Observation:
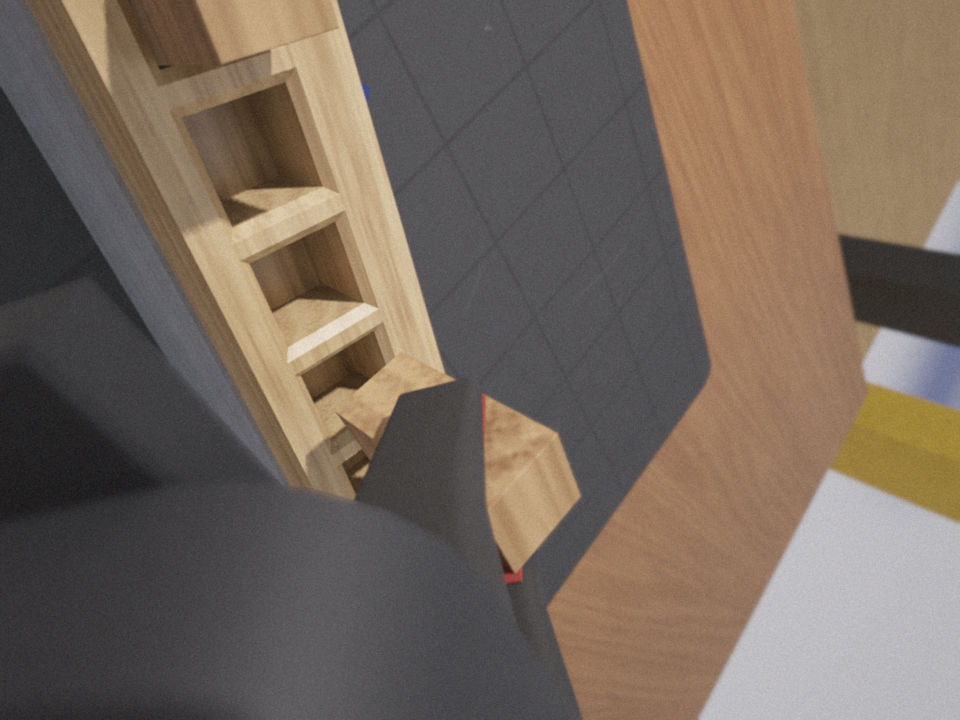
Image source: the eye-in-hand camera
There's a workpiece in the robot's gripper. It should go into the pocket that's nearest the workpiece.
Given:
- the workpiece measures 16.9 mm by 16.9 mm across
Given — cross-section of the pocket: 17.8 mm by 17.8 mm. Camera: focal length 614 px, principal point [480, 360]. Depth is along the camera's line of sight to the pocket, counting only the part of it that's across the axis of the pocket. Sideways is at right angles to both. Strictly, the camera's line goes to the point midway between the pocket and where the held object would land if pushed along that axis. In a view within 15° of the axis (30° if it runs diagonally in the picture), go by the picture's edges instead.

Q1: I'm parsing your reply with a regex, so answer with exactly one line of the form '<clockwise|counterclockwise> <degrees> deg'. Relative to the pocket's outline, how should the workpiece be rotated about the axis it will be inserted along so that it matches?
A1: clockwise 9.8 deg
